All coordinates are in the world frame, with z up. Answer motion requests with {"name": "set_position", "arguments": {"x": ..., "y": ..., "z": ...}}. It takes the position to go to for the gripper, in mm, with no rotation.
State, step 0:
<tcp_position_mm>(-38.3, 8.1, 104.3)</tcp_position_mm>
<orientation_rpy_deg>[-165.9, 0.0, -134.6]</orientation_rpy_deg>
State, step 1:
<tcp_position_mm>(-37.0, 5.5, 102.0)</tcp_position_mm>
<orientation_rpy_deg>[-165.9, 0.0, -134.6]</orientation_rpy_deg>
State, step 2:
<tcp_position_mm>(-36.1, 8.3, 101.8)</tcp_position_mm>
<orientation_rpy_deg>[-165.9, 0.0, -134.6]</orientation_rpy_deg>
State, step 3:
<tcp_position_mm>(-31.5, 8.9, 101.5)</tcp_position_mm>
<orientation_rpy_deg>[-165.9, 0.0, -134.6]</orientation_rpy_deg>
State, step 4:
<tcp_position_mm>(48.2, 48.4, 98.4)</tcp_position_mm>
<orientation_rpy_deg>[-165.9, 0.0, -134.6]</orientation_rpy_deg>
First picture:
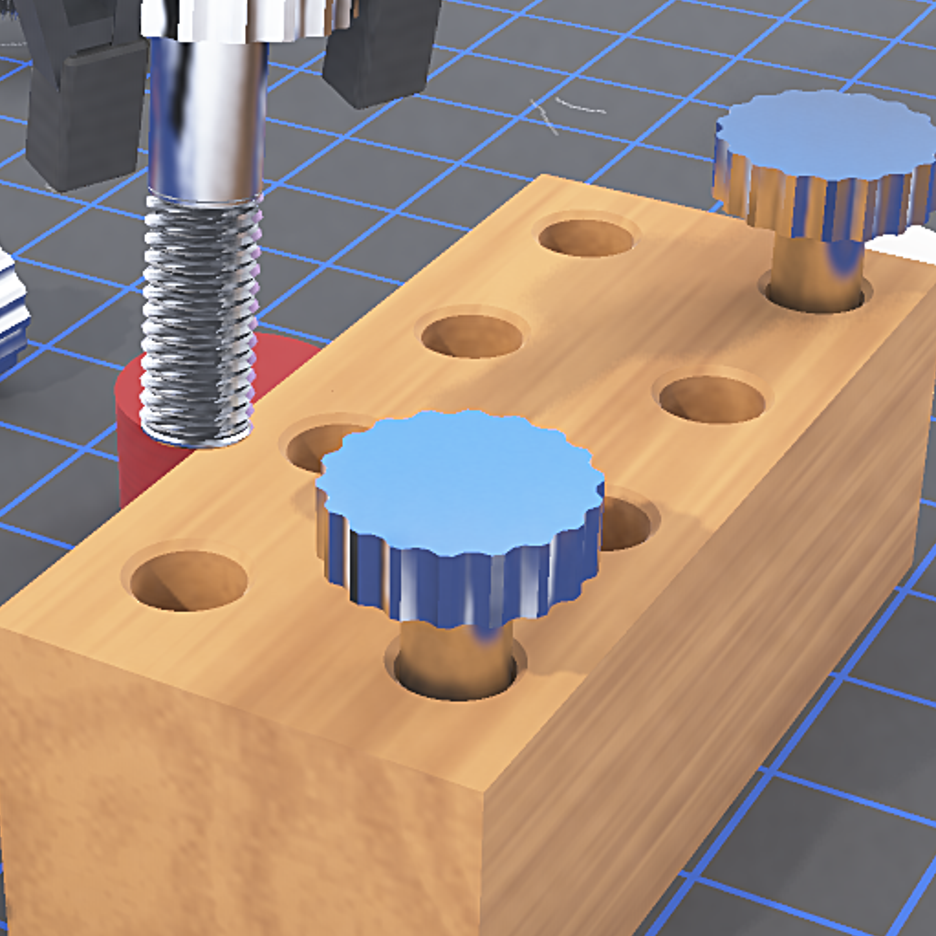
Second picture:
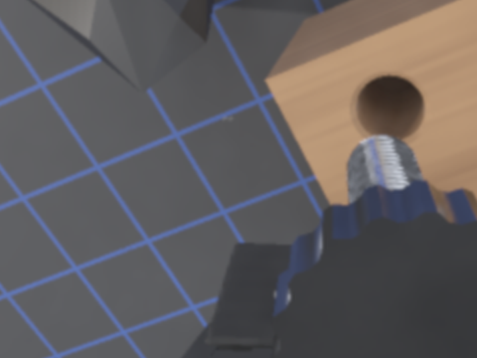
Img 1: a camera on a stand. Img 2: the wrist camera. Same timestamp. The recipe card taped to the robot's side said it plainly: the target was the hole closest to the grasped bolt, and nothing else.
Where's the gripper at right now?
(48.2, 48.4, 98.4)

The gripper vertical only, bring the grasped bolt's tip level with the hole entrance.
{"name": "set_position", "arguments": {"x": 48.2, "y": 48.4, "z": 79.0}}

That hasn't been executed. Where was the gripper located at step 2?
(-36.1, 8.3, 101.8)
